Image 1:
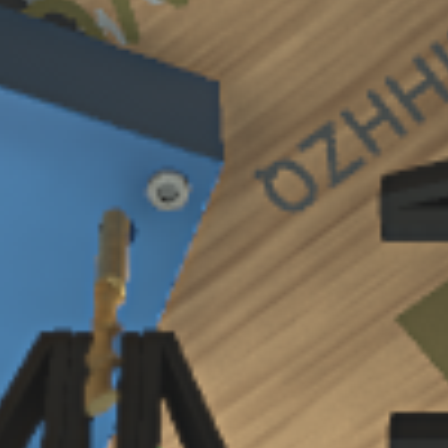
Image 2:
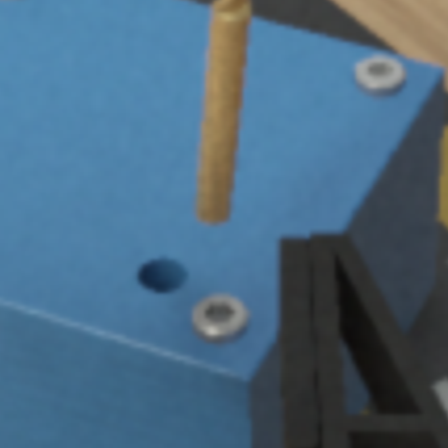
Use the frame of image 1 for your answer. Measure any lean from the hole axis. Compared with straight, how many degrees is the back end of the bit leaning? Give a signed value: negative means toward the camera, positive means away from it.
-5°
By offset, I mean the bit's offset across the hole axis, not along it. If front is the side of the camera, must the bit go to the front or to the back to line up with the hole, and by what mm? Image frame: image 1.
To the back, 5.0 mm.
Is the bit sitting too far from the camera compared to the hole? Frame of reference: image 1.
No
